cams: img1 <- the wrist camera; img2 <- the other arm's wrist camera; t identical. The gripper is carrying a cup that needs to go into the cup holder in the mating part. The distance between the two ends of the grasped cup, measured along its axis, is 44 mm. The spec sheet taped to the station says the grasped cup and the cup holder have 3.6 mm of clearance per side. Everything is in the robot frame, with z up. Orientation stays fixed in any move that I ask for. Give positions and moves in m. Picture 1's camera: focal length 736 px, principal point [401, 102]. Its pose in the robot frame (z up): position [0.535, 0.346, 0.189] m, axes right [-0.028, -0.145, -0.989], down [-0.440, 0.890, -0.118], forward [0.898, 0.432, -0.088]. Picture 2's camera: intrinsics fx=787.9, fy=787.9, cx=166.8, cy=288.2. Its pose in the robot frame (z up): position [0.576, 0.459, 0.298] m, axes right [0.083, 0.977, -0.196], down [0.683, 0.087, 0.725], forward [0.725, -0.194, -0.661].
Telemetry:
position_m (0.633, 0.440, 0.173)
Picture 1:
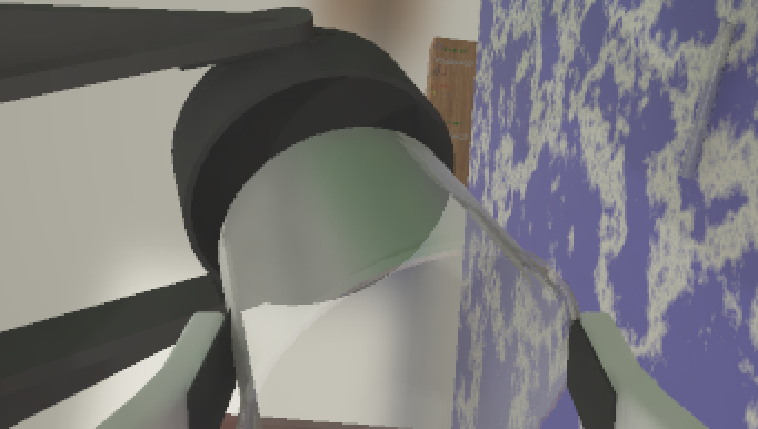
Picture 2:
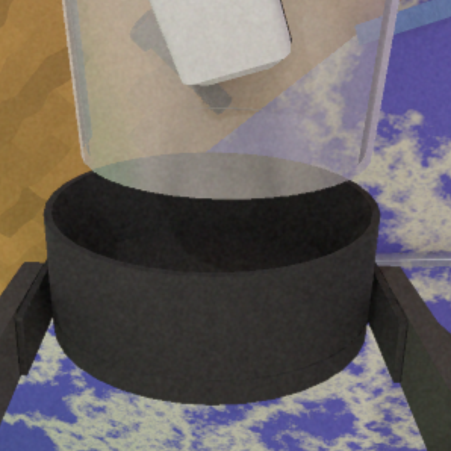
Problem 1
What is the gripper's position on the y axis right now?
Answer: 0.440 m
